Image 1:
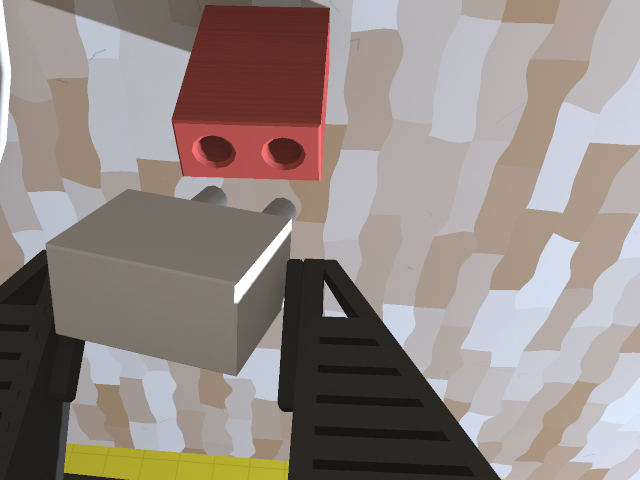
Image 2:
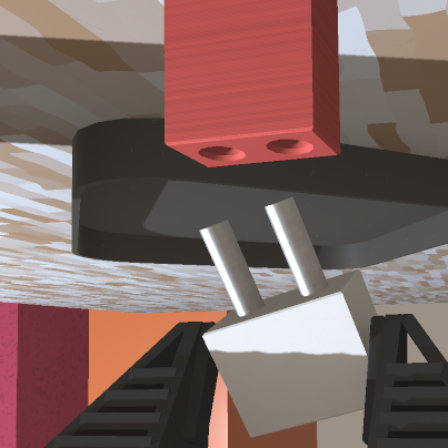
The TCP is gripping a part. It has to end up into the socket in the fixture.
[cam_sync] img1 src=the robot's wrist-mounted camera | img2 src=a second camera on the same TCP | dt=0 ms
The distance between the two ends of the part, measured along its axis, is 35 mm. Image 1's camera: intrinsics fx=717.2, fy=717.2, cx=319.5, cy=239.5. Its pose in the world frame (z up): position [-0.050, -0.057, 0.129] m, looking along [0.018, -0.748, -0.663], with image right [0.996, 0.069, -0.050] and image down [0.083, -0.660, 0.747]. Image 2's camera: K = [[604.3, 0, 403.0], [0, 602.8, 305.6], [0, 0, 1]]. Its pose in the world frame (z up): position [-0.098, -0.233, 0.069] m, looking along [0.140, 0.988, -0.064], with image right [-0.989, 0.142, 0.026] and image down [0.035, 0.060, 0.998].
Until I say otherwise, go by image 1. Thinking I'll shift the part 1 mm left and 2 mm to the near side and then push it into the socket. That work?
No. Swing the part's tail end 18° right and 20° to the far side, pivoting on its tip. Then make that move, and push it straight in.
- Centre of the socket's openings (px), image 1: (248, 152)
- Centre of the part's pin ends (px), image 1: (248, 205)
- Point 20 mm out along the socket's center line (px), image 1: (233, 239)
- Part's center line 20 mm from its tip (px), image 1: (195, 256)
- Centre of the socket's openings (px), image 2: (255, 150)
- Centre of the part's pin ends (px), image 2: (245, 213)
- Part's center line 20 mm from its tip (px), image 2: (293, 325)
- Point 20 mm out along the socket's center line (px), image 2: (256, 271)
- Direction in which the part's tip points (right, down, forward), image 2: [-0.34, -0.90, -0.27]
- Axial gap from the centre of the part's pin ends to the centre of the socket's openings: 11 mm
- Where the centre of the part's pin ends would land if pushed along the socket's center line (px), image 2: (244, 147)
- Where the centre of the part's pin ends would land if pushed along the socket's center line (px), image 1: (255, 160)
